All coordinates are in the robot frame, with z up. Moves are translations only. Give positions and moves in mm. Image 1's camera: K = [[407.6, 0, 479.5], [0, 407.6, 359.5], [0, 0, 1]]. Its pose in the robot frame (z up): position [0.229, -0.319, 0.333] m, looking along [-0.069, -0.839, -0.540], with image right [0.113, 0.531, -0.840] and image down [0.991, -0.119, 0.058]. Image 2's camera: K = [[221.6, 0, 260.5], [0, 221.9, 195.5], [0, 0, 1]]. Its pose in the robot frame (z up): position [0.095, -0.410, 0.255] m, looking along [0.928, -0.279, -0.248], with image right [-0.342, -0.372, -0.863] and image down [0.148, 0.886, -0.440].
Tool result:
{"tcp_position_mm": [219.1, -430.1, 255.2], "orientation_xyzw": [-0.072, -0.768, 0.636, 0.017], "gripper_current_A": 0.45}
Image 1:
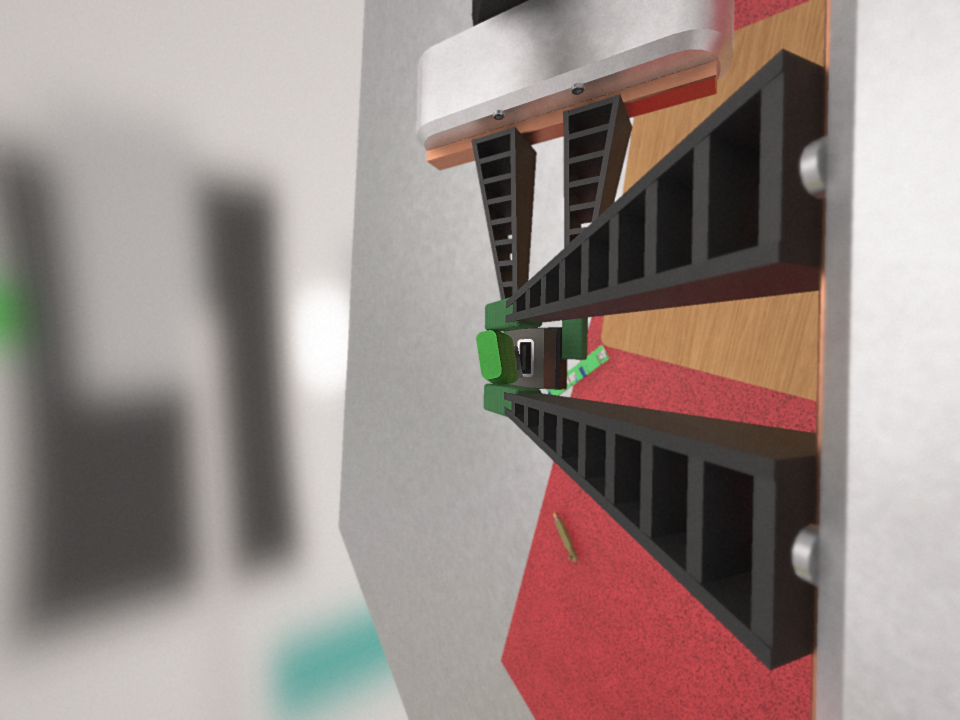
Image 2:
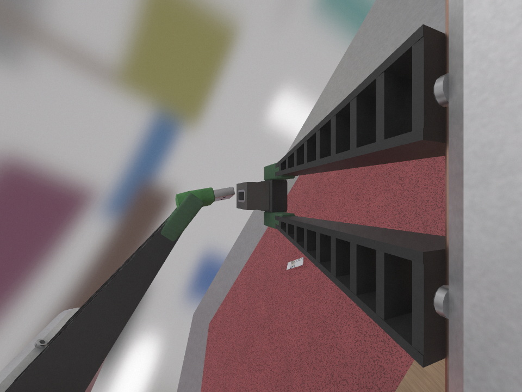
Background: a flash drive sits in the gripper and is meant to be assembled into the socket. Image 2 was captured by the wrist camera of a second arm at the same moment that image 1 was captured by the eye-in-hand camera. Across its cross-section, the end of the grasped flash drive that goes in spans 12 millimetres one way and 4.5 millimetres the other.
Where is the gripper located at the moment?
[219.1, -430.1, 255.2]
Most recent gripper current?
0.45 A
